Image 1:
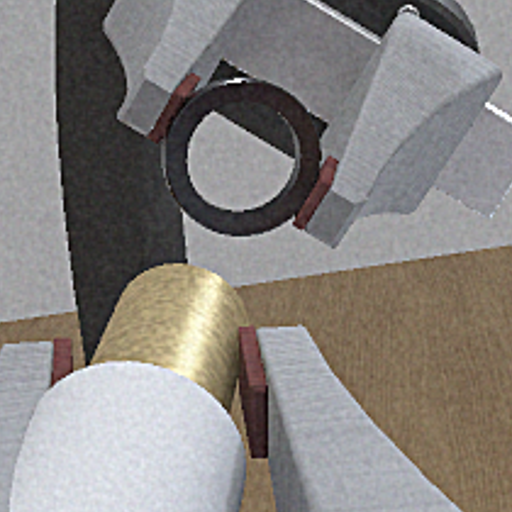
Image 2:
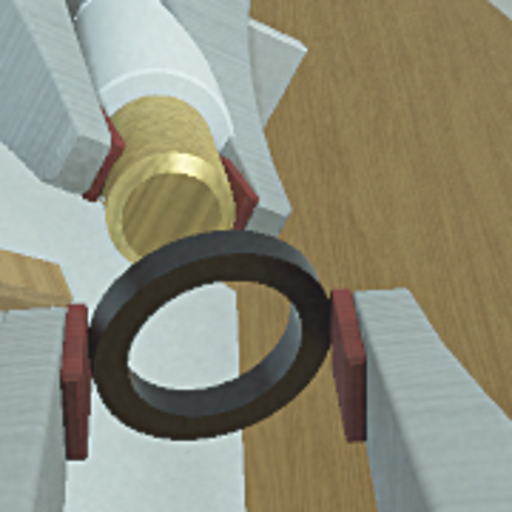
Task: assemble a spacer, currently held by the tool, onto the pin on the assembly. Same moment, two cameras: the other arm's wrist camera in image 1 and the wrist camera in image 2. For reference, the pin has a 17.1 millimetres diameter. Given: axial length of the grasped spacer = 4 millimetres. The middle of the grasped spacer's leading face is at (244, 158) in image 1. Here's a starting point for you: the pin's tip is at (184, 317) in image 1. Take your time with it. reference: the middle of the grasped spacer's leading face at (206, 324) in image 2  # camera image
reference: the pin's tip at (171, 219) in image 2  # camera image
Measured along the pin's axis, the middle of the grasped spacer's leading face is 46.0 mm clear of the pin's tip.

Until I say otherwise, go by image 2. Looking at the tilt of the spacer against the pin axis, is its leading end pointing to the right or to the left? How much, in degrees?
Left, 6°
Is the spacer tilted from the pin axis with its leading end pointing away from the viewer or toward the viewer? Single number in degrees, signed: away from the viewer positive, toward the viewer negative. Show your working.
If it were straight, the spacer would be seen about 24° from end-on
It's seen about 45° from end-on
Its back end leans 45 - 24 = 21° away from the viewer, so its leading end points toward the viewer
=> -21
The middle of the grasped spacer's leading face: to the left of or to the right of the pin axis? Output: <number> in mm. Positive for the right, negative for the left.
1.2
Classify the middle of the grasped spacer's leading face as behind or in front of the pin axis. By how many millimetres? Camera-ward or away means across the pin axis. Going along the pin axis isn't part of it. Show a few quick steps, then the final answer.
Image 2: leading end at (206, 324), pin at (171, 219)
Image 1: leading end at (244, 158), pin at (184, 317)
Let g be the gap along the axis, d the offset away from image 2's camera, and s the offset to the right in image 2
s ≈ 1.2 mm
In image 2 it looks 11.3 mm out along the axis: 0.35 g + 0.94 d - 0.01 s = 11.3
In image 1 it looks 26.5 mm out along the axis: 0.48 g - 0.82 d + 0.31 s = 26.5
Solving: g = 45.8 mm, d = -5.0 mm
=> In front, 5.0 mm
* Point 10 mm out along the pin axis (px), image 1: (196, 283)
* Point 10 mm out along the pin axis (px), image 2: (177, 246)
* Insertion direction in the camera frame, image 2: [-0.17, -0.28, 0.95]
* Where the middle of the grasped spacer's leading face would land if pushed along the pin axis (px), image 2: (173, 182)
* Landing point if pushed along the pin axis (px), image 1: (200, 286)
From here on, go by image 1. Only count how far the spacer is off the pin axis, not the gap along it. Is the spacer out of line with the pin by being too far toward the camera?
Yes
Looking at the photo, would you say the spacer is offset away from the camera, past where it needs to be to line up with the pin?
No
